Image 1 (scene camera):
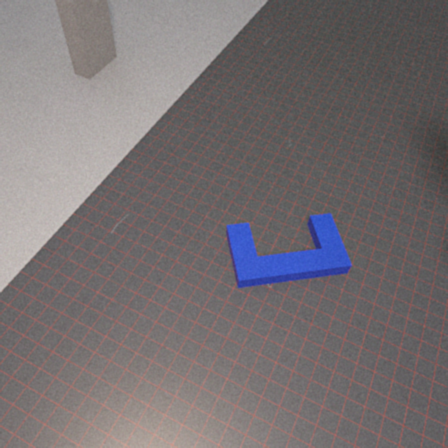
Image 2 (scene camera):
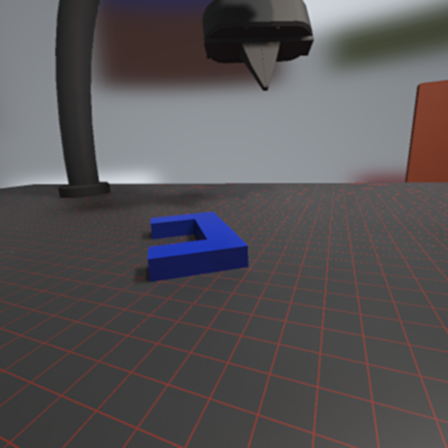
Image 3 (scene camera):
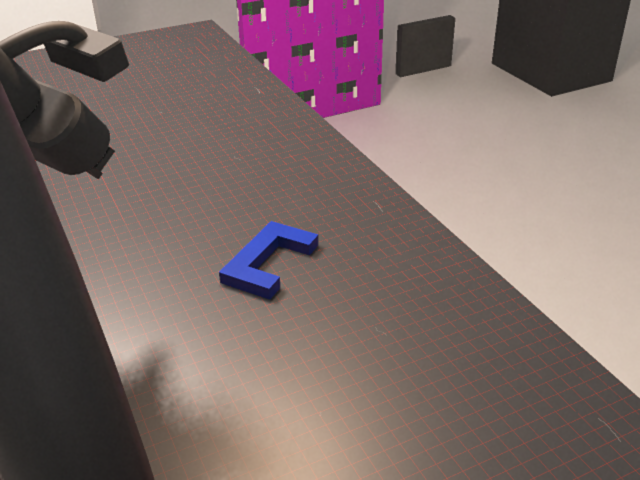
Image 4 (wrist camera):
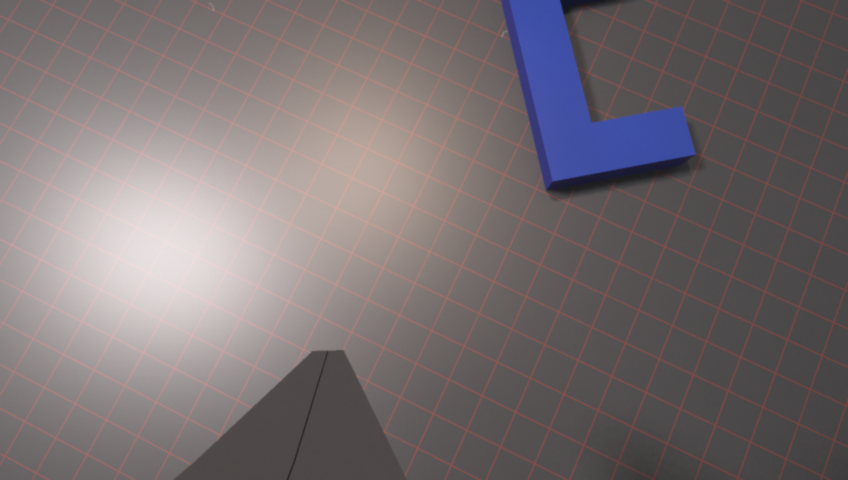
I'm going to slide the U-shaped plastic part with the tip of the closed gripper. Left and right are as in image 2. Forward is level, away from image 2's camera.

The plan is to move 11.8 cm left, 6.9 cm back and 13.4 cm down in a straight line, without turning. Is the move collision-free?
No.
